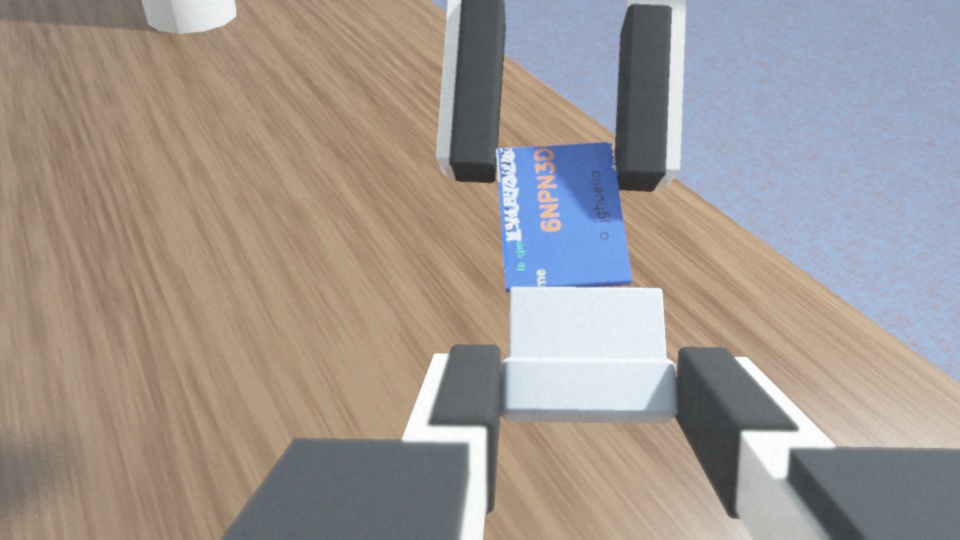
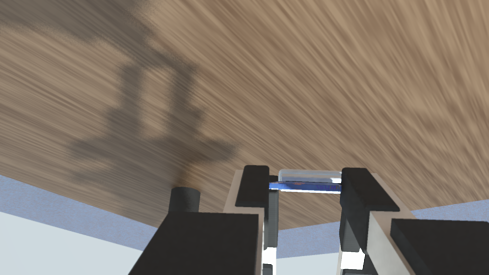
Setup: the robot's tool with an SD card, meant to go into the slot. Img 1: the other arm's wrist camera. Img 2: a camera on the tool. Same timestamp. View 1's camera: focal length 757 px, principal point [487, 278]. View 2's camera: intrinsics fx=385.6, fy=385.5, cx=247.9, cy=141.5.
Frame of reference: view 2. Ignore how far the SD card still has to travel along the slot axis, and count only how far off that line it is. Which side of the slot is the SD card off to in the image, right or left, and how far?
Left, 3.0 mm

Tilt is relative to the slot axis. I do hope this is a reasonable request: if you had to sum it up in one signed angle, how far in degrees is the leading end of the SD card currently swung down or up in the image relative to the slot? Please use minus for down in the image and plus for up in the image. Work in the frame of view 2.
-4°

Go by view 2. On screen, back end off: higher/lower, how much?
Higher, 4°

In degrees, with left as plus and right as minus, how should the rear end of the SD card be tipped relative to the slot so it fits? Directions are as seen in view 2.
-4°

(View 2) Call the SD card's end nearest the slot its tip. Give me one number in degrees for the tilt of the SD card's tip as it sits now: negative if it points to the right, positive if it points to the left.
-4°
